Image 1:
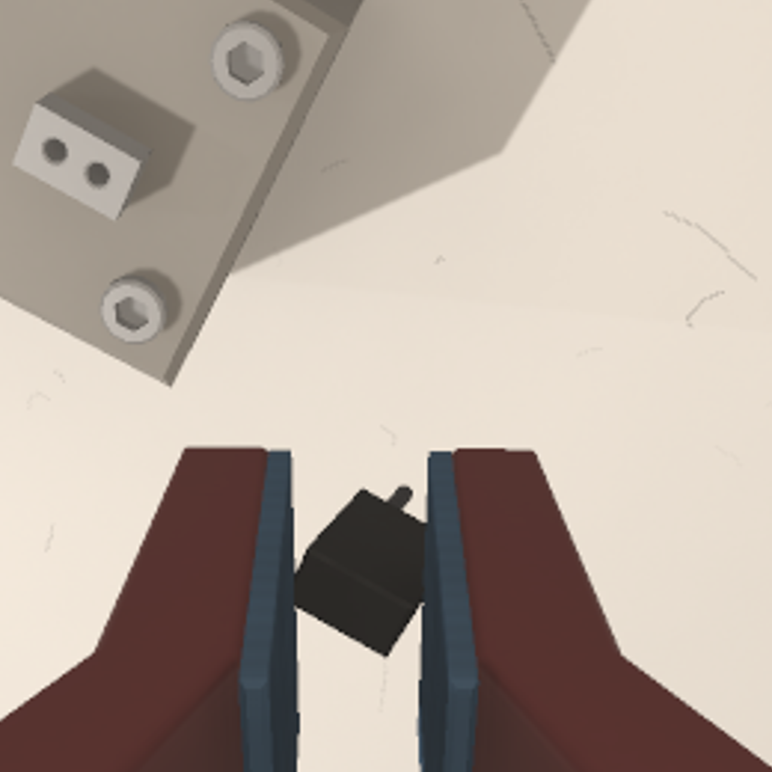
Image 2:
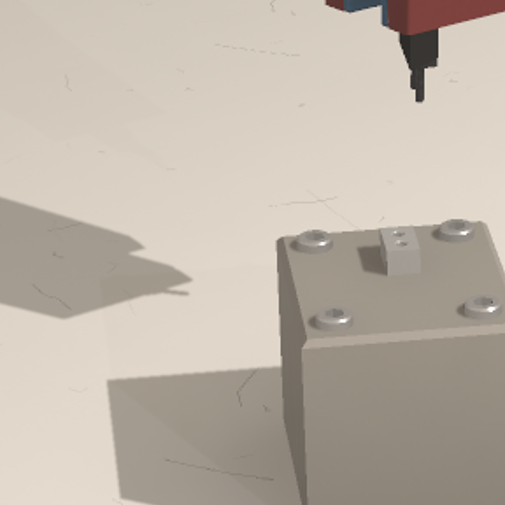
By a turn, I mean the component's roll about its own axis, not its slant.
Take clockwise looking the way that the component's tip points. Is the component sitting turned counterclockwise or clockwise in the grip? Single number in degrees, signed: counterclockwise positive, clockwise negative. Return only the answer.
-24.5

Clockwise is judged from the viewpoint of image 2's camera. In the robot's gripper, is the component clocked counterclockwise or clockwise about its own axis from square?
Clockwise

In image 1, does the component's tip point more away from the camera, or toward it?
Away

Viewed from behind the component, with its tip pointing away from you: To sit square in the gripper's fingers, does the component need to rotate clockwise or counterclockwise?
Counterclockwise

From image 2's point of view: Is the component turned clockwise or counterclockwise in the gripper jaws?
Clockwise
